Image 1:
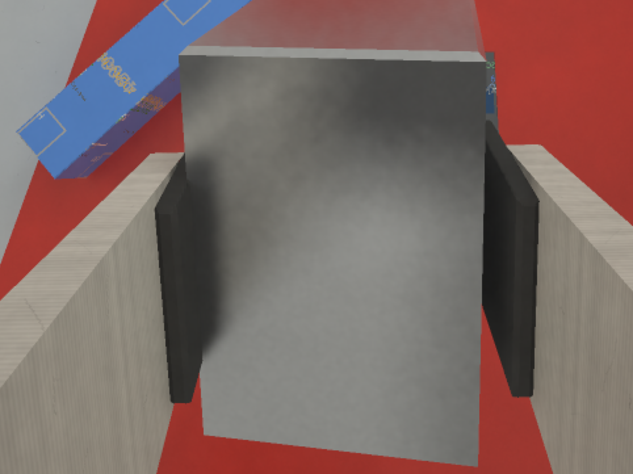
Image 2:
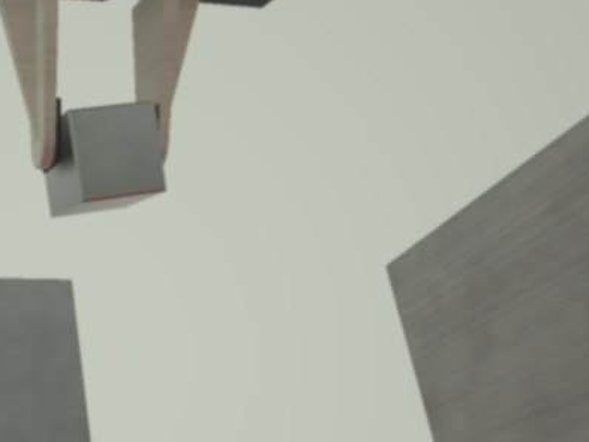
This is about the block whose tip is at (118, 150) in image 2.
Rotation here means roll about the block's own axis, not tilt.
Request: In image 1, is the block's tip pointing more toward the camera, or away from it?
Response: Away
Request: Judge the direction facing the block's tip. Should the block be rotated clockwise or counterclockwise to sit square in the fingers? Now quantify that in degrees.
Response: Clockwise, 9°
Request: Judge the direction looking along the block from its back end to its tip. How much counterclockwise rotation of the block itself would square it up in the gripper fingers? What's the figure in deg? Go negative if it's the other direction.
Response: 9
